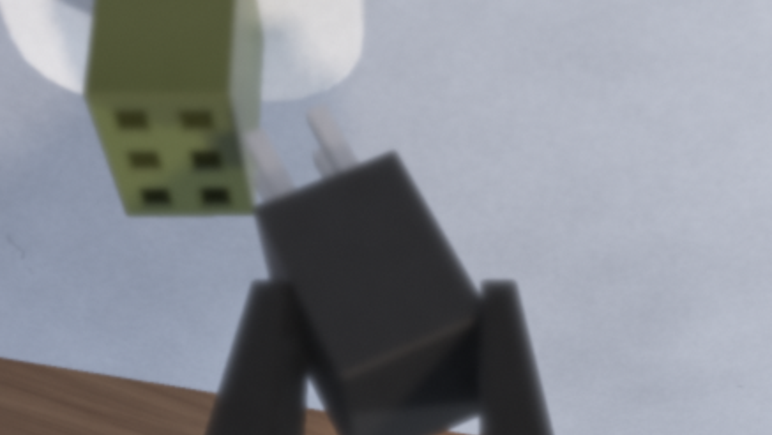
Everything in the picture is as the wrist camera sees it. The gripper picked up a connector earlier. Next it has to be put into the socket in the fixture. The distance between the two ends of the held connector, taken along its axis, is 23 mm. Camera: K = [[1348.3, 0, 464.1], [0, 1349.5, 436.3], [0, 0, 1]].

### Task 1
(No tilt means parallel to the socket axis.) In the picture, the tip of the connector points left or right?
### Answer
left
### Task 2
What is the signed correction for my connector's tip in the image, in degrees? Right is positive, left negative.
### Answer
25°
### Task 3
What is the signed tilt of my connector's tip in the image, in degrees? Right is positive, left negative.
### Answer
-25°
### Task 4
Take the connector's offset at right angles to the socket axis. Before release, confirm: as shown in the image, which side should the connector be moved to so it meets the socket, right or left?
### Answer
Left
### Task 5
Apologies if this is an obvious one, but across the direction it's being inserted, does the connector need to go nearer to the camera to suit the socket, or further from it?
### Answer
further
